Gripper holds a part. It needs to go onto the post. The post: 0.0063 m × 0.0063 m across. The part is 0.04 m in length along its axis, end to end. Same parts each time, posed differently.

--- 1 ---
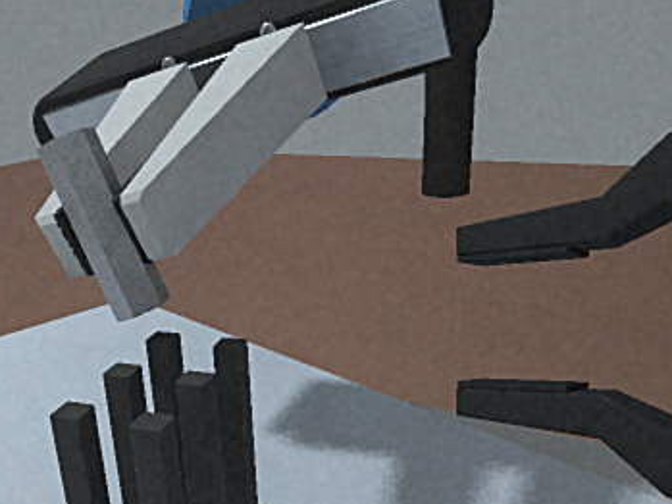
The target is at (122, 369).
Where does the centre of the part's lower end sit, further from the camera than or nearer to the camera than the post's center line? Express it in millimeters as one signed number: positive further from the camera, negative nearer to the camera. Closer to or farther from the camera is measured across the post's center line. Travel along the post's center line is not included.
+9.6

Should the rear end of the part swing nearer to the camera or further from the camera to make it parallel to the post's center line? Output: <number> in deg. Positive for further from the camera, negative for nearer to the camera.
-13
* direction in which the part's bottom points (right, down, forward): [0.38, 0.89, 0.23]

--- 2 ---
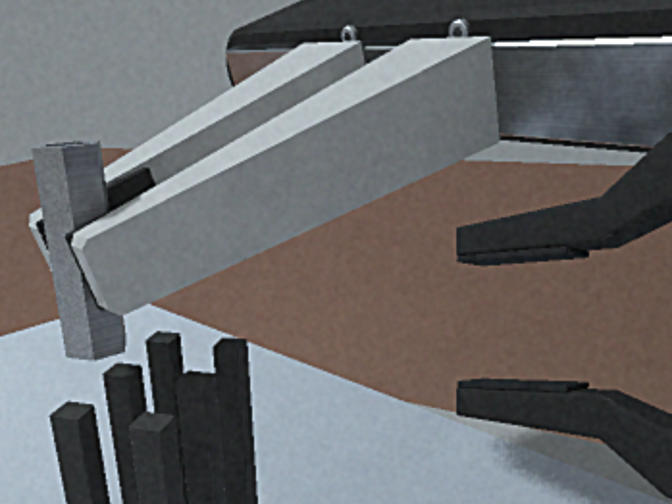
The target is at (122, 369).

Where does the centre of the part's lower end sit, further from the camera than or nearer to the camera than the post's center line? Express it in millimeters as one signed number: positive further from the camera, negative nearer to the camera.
-7.0

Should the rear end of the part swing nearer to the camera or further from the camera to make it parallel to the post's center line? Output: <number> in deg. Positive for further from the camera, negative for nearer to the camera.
-2
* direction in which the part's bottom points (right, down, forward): [0.06, 0.93, 0.37]

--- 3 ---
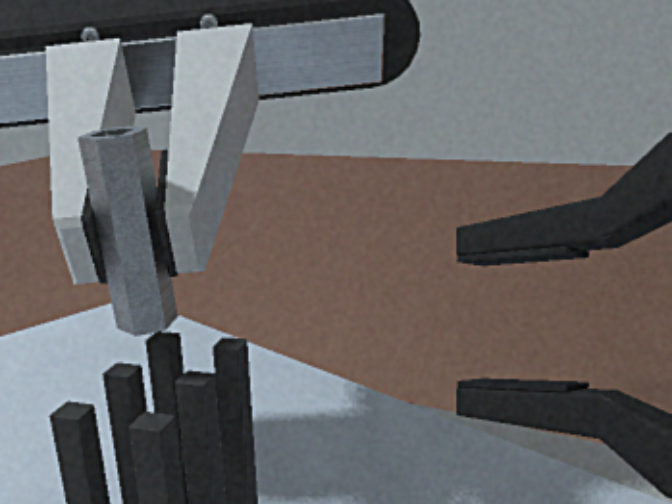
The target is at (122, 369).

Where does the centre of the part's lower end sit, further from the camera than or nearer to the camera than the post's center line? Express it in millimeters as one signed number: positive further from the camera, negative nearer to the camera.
+1.9

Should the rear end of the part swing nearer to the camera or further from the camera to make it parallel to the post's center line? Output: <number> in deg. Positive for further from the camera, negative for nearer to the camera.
+3
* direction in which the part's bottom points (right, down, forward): [0.10, 0.89, 0.45]

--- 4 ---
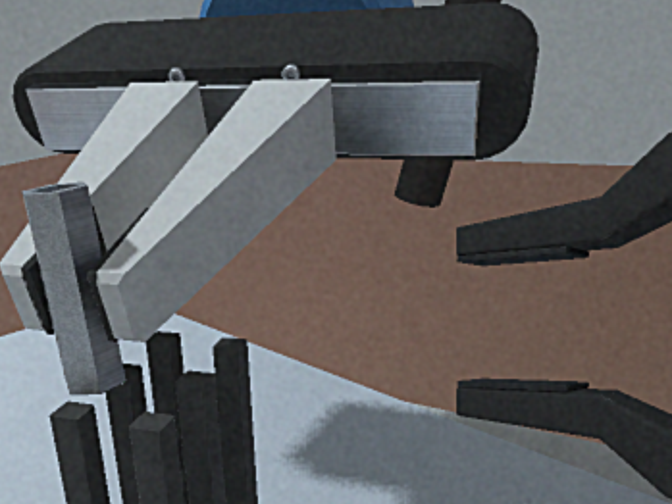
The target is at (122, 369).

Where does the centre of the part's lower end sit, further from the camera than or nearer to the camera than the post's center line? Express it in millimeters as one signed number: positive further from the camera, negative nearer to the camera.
-6.1

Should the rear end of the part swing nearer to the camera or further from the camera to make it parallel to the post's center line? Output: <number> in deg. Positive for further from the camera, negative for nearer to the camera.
-2
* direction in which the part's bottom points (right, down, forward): [0.11, 0.92, 0.37]

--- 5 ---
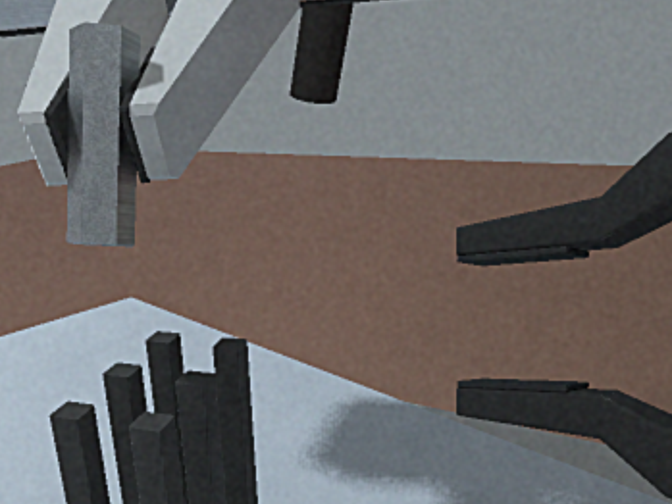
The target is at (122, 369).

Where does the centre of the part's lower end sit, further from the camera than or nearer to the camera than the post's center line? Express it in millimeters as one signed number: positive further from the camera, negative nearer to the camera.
-1.3

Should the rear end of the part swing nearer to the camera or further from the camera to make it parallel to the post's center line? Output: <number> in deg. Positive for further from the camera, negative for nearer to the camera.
-13
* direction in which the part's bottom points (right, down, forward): [-0.06, 0.99, 0.16]

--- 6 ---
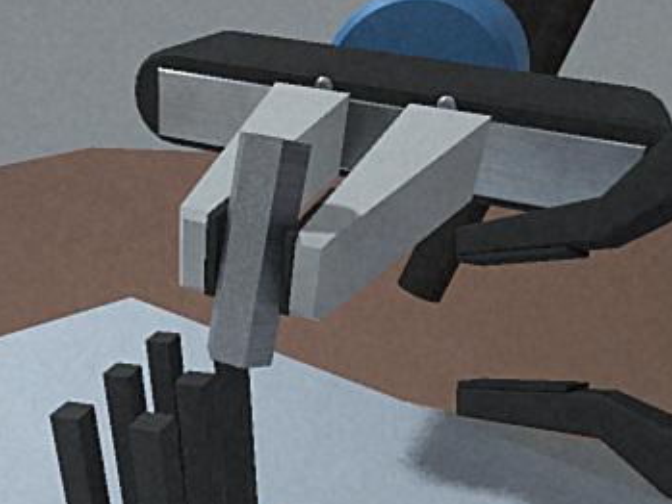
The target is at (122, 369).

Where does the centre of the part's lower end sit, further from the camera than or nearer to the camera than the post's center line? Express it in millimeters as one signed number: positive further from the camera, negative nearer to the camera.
-21.3

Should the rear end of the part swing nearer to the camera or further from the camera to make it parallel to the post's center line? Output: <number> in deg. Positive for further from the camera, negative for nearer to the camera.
-4
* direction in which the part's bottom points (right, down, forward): [-0.17, 0.94, 0.30]

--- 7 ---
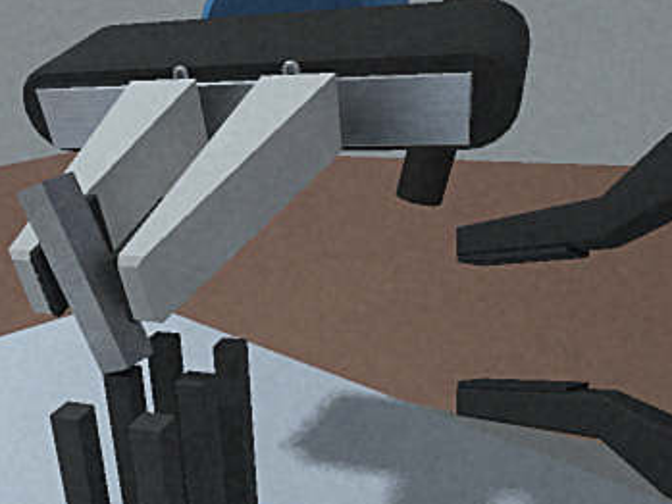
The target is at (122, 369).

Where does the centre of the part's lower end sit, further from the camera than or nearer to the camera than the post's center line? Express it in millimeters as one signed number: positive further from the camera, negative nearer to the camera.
-1.0

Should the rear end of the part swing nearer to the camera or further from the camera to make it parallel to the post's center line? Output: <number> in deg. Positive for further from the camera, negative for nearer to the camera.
-11
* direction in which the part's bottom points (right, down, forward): [0.36, 0.89, 0.27]

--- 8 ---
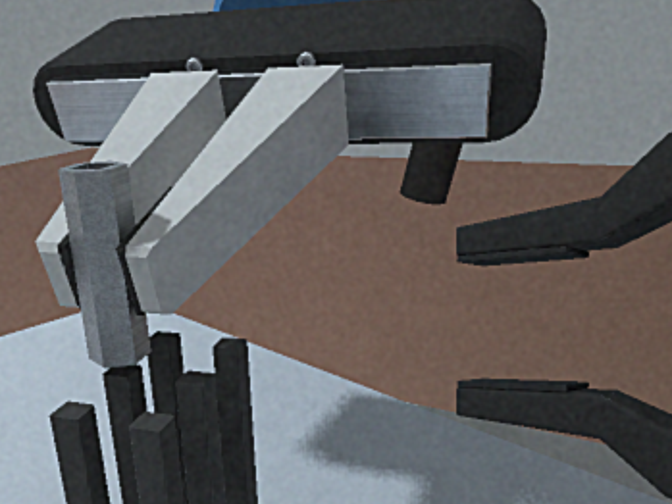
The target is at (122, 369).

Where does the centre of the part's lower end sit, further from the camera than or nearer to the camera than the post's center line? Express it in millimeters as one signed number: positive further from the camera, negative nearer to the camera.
0.0

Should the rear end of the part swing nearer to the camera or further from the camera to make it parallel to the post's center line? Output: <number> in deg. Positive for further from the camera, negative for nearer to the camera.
0
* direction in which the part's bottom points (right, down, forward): [0.05, 0.91, 0.40]
